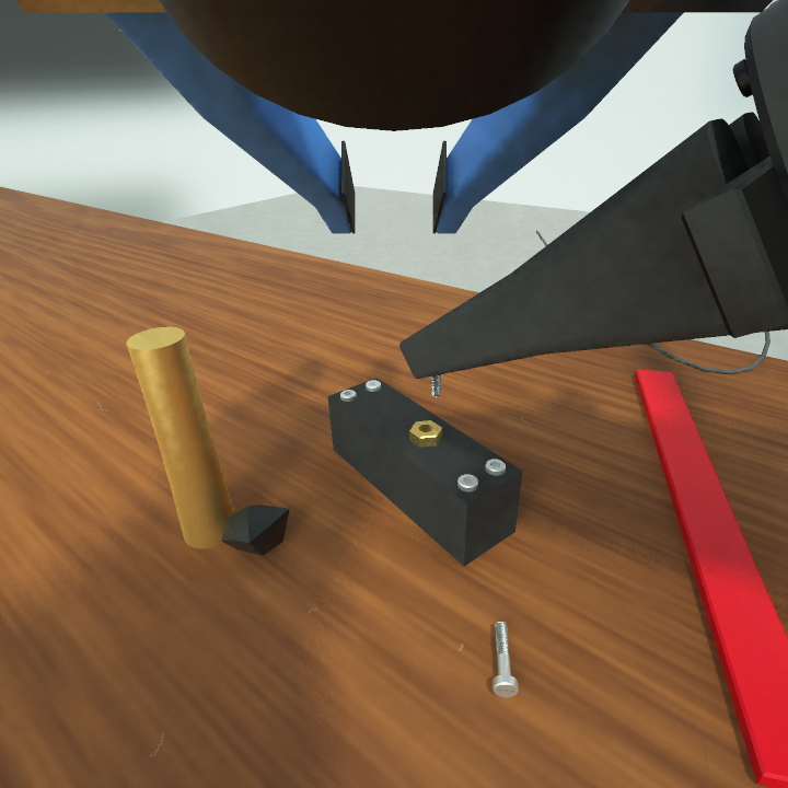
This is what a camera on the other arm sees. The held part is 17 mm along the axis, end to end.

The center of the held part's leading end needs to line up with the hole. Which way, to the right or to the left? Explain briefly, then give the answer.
Bottom at (436, 394), hole at (425, 428)
Gap along the axis ≈ 9.0 mm
Pushed straight in, it lands at (436, 418)
Its miss has a component of 10.3 px to the right
Scale that way ≈ 3.16 px/mm
Offset = 10.3 / 3.16 = 3.3 mm
Answer: Left
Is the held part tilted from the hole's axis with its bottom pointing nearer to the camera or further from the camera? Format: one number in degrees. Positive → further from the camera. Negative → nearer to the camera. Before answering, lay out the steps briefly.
If it were straight, the held part would be seen about 59° from end-on
It's seen about 58° from end-on
Its back end leans 59 - 58 = 1° nearer to the camera, so its bottom points further from the camera
Answer: 1
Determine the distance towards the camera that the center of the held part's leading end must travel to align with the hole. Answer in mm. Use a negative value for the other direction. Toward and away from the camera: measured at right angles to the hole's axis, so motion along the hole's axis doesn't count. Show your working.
Bottom at (436, 394), hole at (425, 428)
Gap along the axis ≈ 9.0 mm
Pushed straight in, it lands at (436, 418)
Its miss has a component of 9.9 px further from the camera
Scale that way ≈ 1.77 px/mm
Offset = 9.9 / 1.77 = 5.6 mm
Answer: 5.6
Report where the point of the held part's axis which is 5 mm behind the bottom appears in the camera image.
(436, 380)
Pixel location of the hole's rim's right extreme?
(432, 428)
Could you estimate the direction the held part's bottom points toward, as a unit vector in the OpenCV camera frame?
[0.04, 0.85, 0.53]
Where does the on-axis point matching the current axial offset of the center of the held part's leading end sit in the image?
(425, 403)
